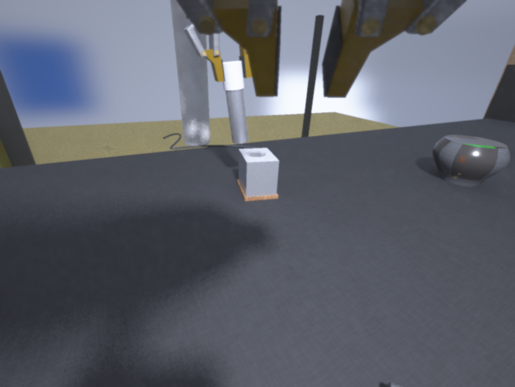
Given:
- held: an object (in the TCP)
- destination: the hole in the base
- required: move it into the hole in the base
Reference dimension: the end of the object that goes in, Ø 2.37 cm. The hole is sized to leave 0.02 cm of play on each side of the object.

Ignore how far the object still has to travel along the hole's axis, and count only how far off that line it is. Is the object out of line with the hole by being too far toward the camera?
No

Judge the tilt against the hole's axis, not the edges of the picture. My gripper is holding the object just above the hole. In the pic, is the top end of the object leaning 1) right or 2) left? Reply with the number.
2

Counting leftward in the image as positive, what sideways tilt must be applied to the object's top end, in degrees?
-7.2°

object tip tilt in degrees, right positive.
7.2

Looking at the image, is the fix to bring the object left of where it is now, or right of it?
The fix is to bring it right.

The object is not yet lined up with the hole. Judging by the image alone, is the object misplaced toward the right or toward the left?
Toward the left

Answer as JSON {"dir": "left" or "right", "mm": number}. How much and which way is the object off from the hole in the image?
{"dir": "left", "mm": 22.1}
